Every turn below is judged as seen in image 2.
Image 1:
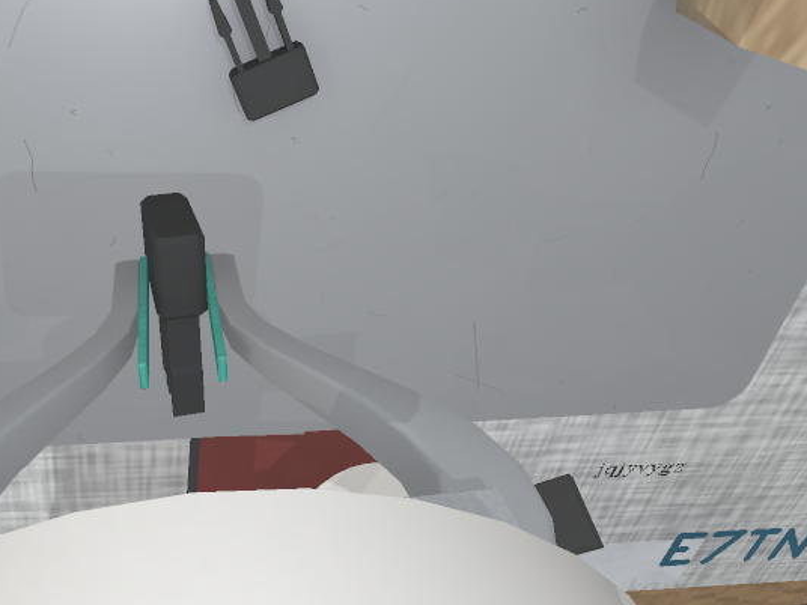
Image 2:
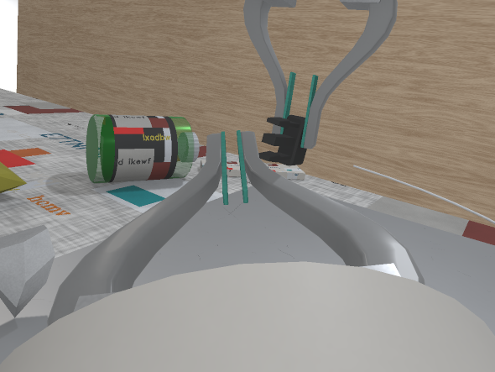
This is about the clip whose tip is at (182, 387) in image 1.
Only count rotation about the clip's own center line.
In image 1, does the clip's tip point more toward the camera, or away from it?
away

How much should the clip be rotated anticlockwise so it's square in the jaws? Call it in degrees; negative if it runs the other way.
+6

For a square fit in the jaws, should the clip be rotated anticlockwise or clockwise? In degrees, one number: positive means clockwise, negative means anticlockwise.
-6
